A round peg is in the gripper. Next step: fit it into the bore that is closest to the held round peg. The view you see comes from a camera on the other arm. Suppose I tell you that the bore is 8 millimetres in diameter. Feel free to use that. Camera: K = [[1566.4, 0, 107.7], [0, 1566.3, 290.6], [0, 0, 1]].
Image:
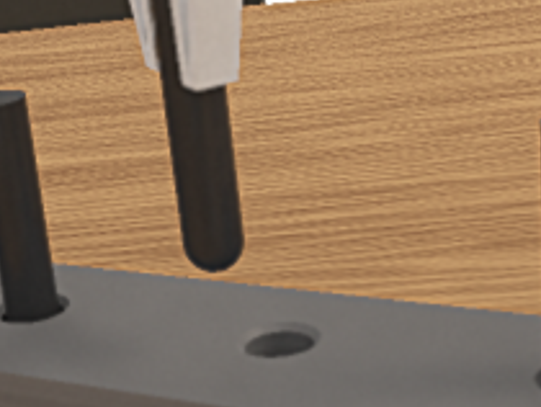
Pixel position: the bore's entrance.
(278, 339)
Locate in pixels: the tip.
(217, 270)
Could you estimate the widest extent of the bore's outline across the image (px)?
70 px
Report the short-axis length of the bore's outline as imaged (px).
29 px
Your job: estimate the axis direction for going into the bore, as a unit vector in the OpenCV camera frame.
[0.13, 0.92, 0.37]
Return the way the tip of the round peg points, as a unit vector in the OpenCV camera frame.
[0.14, 0.93, 0.35]
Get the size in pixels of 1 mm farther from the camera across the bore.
3.6
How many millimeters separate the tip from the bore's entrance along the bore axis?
9.5 mm
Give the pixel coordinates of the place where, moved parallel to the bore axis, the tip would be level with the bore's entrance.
(226, 347)
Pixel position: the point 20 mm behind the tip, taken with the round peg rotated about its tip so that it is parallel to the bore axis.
(196, 95)
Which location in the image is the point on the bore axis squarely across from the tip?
(270, 261)
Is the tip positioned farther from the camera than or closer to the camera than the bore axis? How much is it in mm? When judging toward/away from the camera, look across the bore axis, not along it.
Closer, 0.7 mm
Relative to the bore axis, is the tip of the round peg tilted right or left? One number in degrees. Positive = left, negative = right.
-1
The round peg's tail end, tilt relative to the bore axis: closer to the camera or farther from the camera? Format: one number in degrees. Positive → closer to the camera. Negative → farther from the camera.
-1
